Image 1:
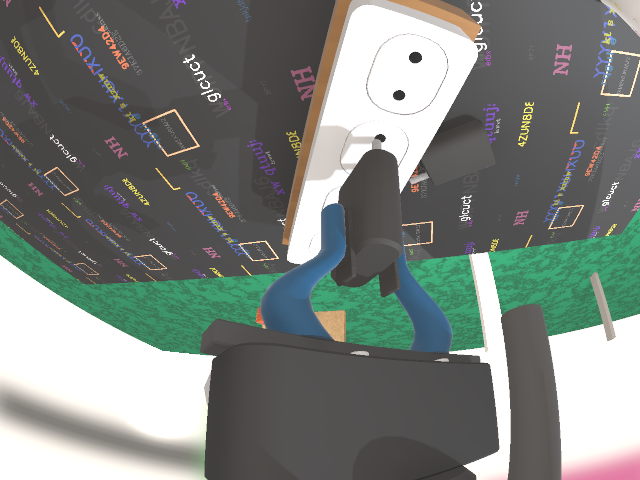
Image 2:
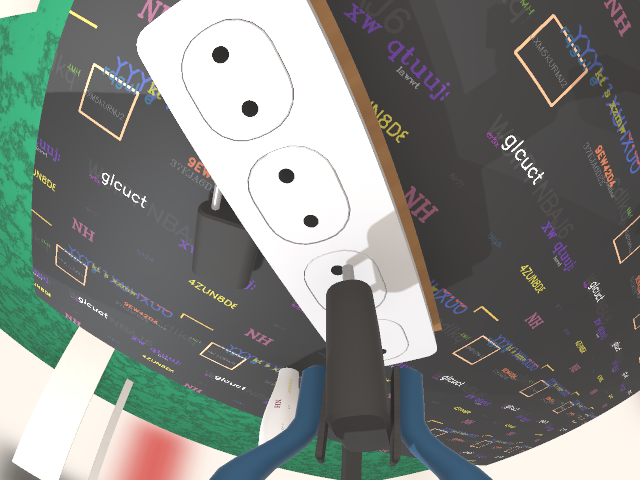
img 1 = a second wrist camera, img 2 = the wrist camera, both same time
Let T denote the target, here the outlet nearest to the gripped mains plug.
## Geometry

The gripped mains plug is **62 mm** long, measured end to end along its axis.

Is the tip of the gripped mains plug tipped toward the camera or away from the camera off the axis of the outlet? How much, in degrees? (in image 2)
away, 1°

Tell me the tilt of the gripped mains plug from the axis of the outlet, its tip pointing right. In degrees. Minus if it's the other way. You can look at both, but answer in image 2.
-3

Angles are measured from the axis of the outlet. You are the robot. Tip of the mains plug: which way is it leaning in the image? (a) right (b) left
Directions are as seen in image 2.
b

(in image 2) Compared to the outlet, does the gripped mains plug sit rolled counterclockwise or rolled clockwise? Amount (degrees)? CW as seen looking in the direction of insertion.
clockwise, 10°

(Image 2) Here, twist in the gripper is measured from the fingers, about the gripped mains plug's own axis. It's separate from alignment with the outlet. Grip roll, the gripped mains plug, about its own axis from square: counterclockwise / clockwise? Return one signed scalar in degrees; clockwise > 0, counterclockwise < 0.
-10

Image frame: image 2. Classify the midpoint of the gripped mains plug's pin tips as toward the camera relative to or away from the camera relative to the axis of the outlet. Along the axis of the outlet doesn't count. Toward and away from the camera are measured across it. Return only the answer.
toward

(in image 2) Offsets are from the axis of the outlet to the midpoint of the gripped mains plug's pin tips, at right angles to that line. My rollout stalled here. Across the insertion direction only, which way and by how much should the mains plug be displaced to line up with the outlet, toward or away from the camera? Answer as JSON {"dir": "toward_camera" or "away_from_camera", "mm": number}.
{"dir": "away_from_camera", "mm": 2.2}
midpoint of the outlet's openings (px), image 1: (373, 153)
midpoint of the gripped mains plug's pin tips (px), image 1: (367, 155)
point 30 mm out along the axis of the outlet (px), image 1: (377, 198)
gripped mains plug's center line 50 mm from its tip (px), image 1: (365, 240)
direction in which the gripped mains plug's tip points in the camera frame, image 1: [0.11, -0.82, 0.56]
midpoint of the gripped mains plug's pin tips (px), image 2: (352, 284)
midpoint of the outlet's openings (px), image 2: (346, 286)
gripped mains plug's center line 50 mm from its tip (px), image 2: (361, 398)
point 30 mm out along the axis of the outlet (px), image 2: (345, 347)
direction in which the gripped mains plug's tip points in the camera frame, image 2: [0.01, -0.58, 0.81]
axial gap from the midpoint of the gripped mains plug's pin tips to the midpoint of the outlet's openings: 1.5 mm
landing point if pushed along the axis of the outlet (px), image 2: (352, 282)
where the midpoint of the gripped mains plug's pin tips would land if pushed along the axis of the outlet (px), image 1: (367, 153)
